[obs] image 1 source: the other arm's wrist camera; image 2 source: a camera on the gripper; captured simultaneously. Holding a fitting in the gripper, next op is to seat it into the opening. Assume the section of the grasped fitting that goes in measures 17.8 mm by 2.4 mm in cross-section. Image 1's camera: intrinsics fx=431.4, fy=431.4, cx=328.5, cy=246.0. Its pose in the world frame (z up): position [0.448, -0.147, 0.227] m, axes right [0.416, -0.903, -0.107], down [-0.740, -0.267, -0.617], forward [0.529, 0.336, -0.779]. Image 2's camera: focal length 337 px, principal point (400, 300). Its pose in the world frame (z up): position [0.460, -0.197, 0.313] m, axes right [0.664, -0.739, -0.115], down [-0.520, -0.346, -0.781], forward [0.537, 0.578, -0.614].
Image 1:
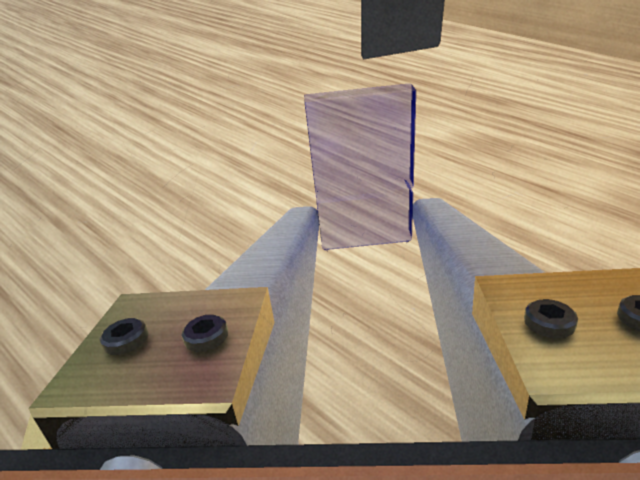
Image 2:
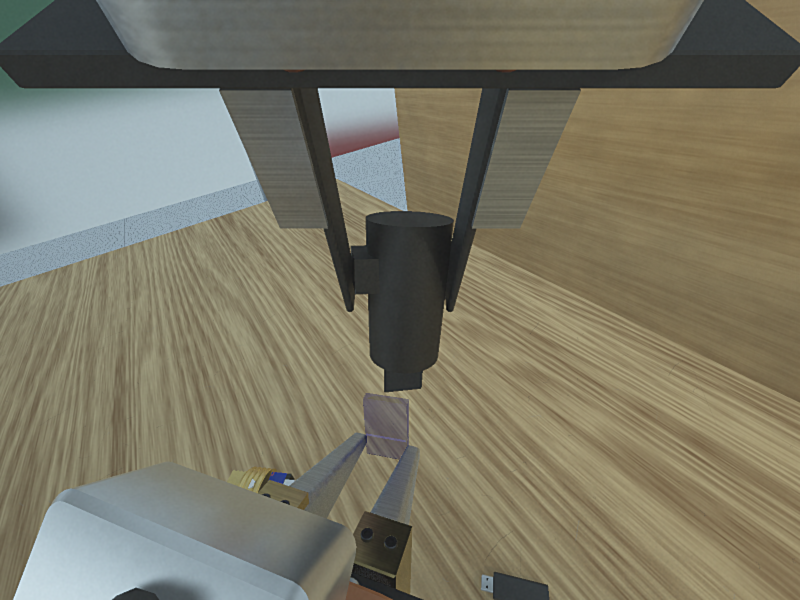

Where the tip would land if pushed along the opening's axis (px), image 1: (398, 86)
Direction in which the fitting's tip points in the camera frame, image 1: [0.04, 0.81, 0.58]
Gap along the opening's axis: 6.2 mm
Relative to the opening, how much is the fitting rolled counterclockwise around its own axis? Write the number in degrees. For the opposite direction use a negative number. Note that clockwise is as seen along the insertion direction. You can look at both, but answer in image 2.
+25
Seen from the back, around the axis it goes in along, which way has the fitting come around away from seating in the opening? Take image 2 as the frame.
Counterclockwise
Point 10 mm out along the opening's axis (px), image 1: (356, 35)
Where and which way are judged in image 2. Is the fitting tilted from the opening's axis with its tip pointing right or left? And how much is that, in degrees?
Left, 3°
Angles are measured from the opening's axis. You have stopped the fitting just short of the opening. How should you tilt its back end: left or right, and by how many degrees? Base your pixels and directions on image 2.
Left, 3°
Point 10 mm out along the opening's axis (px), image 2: (385, 382)
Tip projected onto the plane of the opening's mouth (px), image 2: (402, 399)
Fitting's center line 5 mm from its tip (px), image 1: (399, 22)
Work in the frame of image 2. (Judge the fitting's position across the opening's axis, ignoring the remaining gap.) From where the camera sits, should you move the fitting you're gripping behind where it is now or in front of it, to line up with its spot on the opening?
Behind
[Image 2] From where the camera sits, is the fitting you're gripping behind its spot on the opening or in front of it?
In front
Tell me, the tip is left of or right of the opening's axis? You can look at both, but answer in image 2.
Right
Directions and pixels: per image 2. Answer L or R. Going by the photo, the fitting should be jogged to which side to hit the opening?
L
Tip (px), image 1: (398, 52)
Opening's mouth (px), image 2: (385, 399)
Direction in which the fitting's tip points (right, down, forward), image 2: [-0.03, 0.91, 0.40]
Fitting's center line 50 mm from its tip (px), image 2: (406, 288)
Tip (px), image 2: (402, 389)
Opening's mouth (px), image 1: (359, 92)
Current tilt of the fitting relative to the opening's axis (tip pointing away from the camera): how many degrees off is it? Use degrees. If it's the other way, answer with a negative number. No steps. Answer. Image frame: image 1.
-1
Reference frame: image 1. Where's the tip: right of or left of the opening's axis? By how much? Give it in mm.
Right, 7.6 mm
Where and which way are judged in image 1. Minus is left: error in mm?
7.6 mm
